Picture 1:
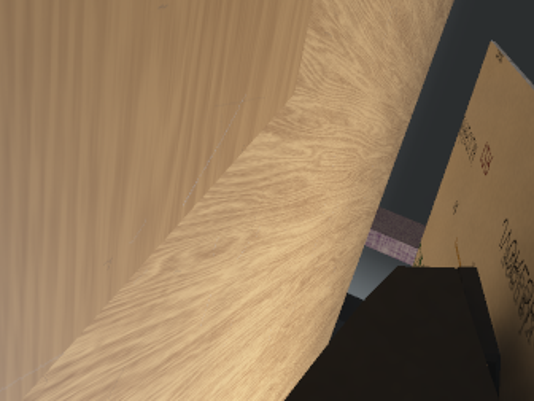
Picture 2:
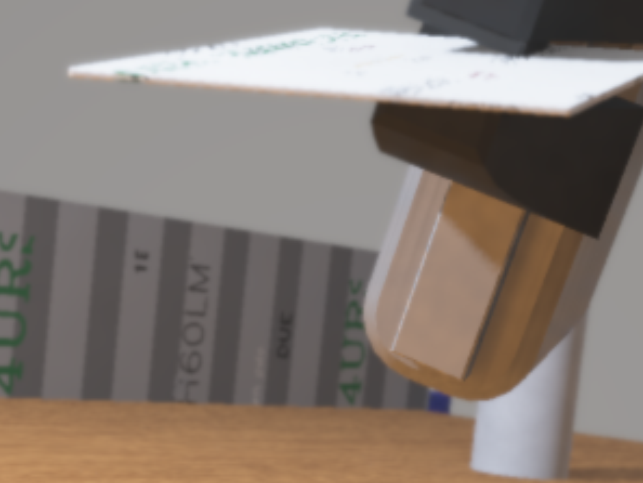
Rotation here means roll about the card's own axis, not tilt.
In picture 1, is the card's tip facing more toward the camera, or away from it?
Away

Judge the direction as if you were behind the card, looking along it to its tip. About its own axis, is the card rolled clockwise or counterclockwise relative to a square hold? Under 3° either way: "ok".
Clockwise

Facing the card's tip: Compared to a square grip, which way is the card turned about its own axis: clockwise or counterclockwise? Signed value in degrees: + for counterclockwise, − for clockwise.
16.5
